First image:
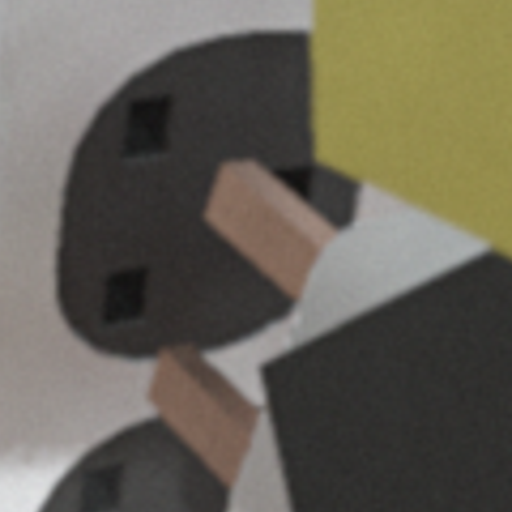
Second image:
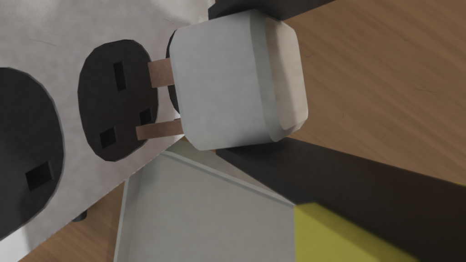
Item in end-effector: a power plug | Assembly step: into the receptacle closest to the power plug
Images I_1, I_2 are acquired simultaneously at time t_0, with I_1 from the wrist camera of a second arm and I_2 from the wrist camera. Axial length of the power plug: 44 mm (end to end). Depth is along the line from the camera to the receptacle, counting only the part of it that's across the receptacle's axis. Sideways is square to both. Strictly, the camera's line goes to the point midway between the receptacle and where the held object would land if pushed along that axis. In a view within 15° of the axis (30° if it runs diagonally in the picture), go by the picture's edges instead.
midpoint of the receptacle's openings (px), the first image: (216, 201)
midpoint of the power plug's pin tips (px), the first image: (264, 270)
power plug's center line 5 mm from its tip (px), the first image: (294, 297)
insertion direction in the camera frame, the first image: [-0.37, -0.44, 0.82]
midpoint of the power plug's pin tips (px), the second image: (156, 98)
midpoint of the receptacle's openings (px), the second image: (124, 99)
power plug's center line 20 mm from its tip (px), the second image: (212, 88)
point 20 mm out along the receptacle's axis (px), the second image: (179, 100)
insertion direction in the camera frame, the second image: [-0.94, -0.04, 0.34]
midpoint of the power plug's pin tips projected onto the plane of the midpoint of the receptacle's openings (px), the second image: (126, 98)
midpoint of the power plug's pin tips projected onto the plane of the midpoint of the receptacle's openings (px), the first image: (215, 209)
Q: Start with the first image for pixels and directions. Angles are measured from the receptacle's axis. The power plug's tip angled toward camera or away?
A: toward
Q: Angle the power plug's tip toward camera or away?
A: away
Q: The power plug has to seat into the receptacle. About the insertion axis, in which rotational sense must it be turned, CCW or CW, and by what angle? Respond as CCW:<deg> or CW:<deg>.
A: CCW:12
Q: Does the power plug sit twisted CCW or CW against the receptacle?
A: It sits twisted 12° CW.
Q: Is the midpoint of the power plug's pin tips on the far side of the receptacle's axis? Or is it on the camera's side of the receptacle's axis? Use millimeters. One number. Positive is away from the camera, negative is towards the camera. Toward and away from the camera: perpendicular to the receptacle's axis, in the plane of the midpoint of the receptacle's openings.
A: 0.9
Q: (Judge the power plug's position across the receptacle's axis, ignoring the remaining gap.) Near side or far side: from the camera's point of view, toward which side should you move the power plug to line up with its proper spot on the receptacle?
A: Near side
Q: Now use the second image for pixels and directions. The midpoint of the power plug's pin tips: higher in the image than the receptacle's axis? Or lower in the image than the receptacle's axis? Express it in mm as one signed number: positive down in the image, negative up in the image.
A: -0.4
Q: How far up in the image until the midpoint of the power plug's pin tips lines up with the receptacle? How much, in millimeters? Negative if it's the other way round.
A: -0.4
